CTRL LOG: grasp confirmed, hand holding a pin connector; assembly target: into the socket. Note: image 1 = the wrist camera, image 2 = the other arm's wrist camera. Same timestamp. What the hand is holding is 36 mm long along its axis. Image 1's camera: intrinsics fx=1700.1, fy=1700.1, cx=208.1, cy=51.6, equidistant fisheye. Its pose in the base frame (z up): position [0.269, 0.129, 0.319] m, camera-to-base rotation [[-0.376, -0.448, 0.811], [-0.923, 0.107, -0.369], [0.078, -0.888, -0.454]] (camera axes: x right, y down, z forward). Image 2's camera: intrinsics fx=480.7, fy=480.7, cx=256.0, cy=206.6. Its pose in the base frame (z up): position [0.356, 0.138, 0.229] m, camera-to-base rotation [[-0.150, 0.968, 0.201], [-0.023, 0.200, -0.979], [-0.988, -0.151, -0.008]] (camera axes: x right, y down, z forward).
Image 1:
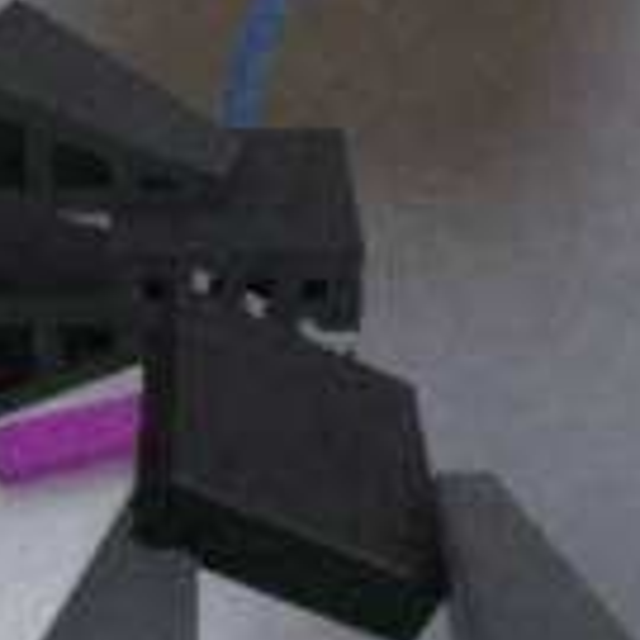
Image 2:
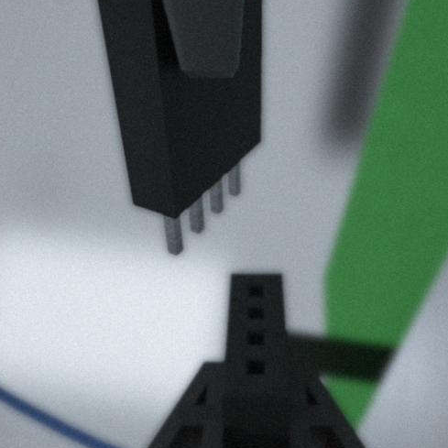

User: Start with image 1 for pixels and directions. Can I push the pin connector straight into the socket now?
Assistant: Not yet. Roll the pin connector 27 degrees anticlockwise, as seen from its back end. Shift the pin connector 3.7 mm to the left and 6.6 mm further from the camera. Then push it straight in.

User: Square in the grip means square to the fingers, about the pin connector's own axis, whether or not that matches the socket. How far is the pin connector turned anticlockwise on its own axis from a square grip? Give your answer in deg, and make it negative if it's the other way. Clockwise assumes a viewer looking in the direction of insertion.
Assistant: -27
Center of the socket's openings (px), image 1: (234, 292)
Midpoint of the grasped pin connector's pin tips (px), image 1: (277, 315)
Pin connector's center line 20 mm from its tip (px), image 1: (286, 443)
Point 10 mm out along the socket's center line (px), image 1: (236, 343)
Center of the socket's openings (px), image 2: (256, 324)
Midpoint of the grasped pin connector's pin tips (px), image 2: (207, 220)
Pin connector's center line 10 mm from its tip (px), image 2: (203, 156)
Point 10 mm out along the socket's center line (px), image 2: (256, 276)
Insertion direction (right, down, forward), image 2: [0.00, 0.83, 0.56]
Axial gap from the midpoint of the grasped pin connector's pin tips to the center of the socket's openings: 17.3 mm
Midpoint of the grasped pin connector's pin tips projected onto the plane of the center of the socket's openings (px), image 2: (213, 308)
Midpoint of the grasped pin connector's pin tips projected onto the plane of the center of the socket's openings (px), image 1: (270, 228)
